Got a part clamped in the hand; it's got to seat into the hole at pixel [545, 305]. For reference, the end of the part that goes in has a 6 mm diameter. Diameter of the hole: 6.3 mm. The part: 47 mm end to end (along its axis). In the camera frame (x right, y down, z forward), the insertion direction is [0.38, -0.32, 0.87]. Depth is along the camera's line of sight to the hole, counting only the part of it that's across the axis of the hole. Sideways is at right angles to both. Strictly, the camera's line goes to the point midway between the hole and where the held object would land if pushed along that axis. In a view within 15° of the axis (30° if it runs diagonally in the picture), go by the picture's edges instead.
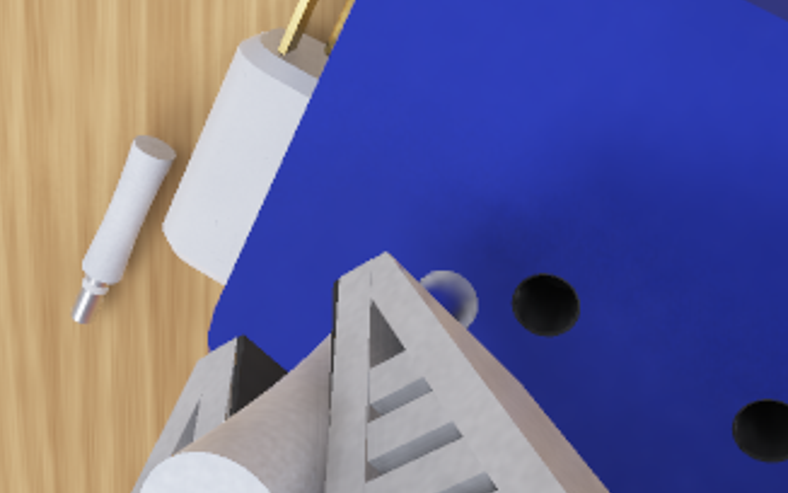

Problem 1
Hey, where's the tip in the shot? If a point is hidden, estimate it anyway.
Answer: (446, 301)

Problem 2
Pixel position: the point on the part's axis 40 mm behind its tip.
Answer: (261, 482)

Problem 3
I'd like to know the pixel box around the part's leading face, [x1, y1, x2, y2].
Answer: [414, 269, 478, 333]

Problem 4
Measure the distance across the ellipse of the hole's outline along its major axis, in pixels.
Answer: 63 px

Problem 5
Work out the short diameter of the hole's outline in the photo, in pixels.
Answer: 56 px

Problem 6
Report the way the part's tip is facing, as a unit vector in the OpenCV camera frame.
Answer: [0.43, -0.25, 0.87]

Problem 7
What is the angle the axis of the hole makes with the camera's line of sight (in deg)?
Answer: 23.0°

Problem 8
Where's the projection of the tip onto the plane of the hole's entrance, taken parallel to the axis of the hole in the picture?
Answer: (484, 244)

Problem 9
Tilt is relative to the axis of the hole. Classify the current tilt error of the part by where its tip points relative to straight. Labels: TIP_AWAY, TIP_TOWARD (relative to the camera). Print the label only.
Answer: TIP_AWAY

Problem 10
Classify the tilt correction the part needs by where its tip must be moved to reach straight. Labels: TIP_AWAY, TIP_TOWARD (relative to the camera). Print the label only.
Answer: TIP_TOWARD

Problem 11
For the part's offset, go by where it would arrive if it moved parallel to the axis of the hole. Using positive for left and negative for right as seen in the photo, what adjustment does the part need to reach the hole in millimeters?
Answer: -8 mm

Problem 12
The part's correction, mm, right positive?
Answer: 8 mm

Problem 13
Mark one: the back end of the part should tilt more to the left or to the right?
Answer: right

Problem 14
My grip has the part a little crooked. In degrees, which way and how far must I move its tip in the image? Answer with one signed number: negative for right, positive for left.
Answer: 4.4°

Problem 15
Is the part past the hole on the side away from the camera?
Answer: No

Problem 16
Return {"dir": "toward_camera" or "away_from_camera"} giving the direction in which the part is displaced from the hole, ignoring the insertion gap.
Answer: {"dir": "toward_camera"}

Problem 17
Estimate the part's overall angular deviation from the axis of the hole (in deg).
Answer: 5.1°
